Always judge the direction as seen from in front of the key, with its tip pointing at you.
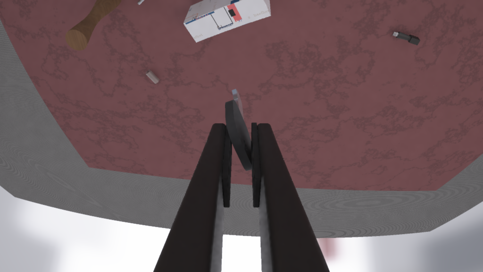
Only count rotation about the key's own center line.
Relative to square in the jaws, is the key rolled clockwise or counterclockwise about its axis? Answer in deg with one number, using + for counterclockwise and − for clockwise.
-19.3
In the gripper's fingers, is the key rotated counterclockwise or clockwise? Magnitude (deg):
clockwise, 19.3 deg
